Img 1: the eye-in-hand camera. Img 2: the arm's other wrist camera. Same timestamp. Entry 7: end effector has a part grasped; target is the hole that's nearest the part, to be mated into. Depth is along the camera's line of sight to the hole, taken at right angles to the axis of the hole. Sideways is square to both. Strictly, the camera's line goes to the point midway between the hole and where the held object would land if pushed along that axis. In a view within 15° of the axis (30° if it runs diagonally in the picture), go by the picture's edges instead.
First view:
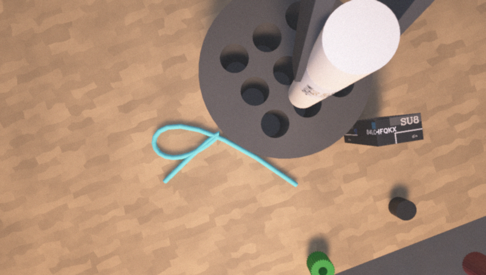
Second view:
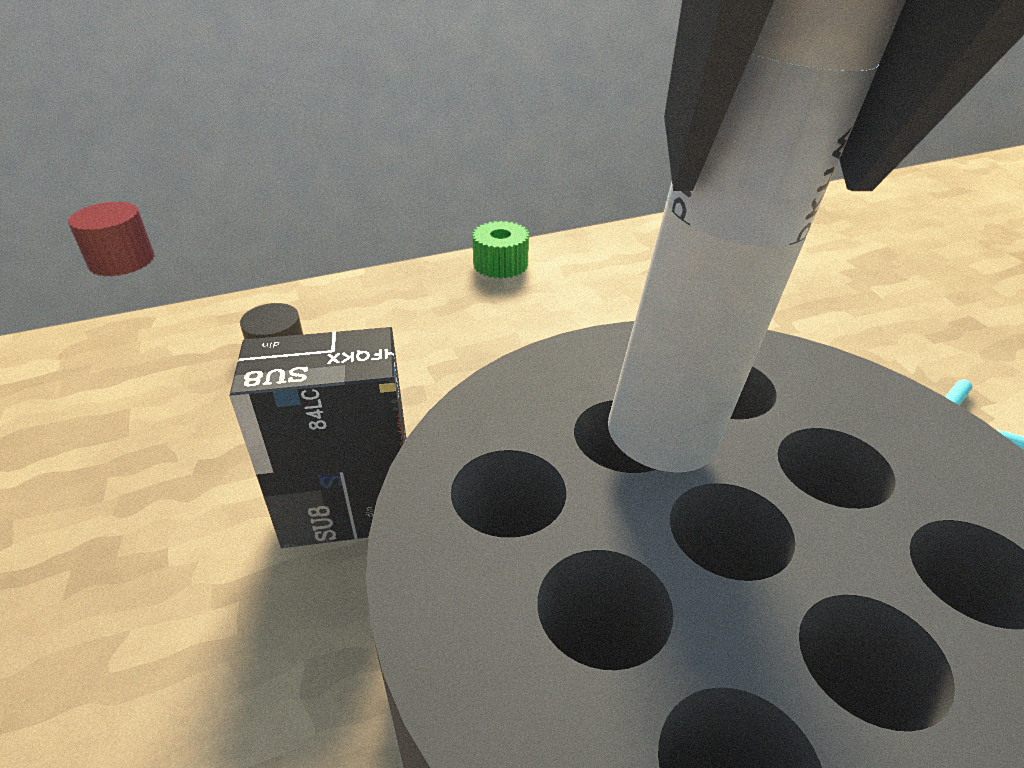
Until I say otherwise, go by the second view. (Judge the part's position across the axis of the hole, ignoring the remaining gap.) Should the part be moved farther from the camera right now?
Yes

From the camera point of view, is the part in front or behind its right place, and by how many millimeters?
In front, 6.2 mm

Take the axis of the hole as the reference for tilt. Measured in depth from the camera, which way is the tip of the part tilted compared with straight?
Toward the camera

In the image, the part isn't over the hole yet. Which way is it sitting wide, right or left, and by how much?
Right, 8.8 mm

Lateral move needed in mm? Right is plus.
-8.8 mm

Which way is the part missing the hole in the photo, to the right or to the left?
It's missing it to the right.

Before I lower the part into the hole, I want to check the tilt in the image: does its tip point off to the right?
No
